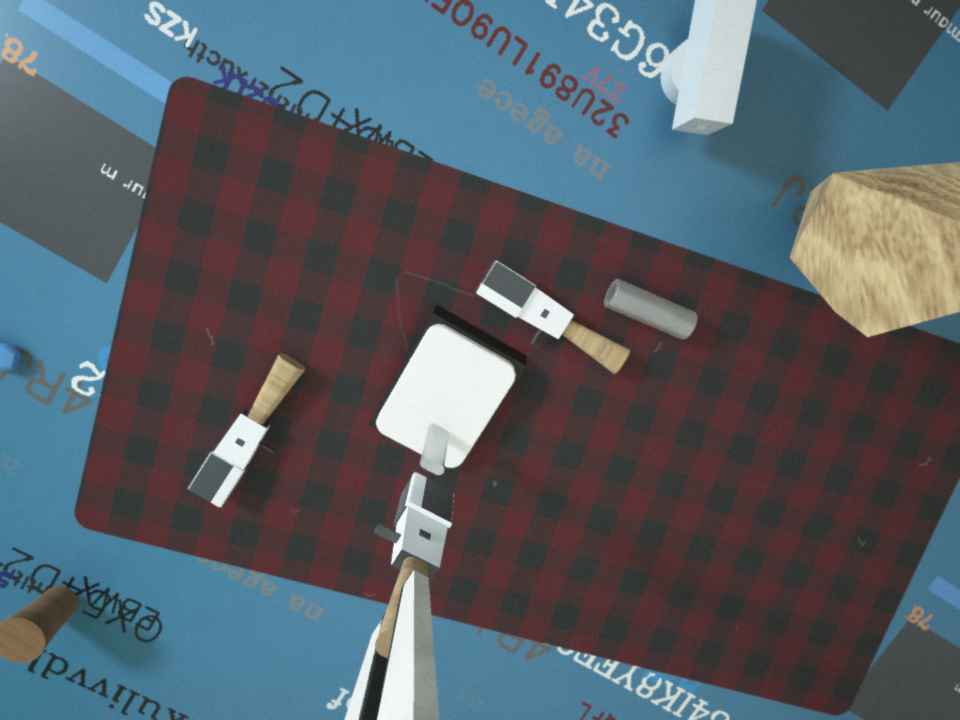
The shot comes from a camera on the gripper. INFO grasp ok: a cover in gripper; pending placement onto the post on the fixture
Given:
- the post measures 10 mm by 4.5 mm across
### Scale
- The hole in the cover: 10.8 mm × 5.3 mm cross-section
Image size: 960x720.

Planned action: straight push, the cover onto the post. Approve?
Yes. It's lined up and straight, so slide it straight on.

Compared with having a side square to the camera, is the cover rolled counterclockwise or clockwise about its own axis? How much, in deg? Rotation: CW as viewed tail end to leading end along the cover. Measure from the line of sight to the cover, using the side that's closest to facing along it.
20.4 deg clockwise

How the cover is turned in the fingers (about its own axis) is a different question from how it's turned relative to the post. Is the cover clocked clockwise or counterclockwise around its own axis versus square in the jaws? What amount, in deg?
0.0 deg

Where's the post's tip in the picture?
[432, 466]

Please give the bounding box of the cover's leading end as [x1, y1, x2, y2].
[400, 471, 454, 514]

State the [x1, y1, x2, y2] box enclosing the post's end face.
[420, 458, 444, 475]

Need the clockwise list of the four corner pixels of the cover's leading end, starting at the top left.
[414, 471], [454, 491], [440, 514], [400, 494]

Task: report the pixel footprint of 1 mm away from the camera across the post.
2.3

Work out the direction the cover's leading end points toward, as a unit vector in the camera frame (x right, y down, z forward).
[0.00, -0.29, 0.96]

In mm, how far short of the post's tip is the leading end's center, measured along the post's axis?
19.9 mm

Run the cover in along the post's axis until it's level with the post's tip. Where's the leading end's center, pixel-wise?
[432, 466]

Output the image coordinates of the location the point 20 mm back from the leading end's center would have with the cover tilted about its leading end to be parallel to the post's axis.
[422, 525]

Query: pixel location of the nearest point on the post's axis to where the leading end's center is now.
[427, 493]
